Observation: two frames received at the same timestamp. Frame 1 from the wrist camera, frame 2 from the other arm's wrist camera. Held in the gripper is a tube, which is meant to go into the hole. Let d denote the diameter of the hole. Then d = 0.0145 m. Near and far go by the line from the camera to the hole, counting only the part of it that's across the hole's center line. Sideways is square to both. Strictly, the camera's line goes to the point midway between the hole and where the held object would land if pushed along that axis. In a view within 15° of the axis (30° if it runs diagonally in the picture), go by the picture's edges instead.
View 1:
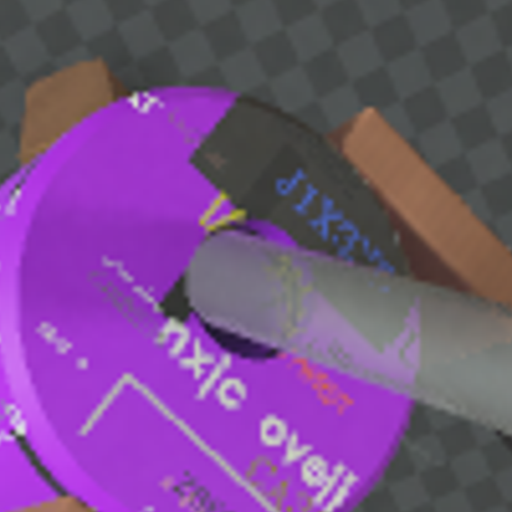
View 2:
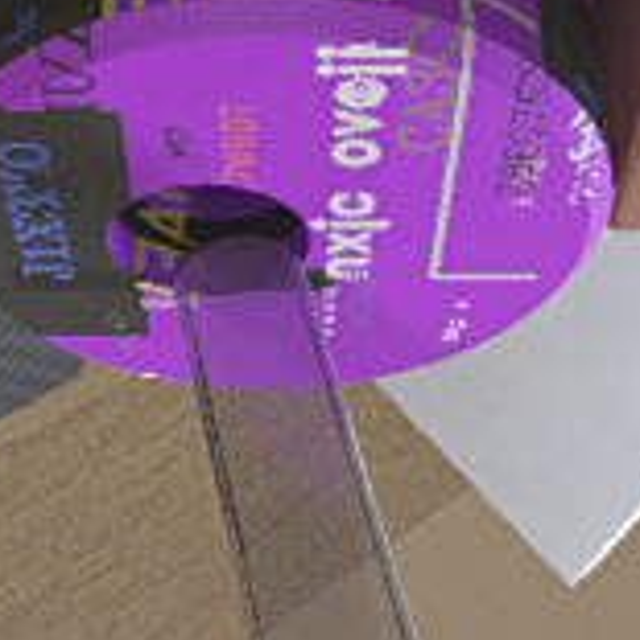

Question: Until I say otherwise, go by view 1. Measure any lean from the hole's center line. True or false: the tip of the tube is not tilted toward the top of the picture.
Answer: False
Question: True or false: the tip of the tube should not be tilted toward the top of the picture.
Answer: True
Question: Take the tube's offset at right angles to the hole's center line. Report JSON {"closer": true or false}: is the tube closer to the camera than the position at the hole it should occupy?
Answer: {"closer": true}
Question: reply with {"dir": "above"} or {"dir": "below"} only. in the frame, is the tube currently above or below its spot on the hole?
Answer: {"dir": "above"}
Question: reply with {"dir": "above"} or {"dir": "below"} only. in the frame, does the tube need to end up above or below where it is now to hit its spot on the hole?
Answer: {"dir": "below"}
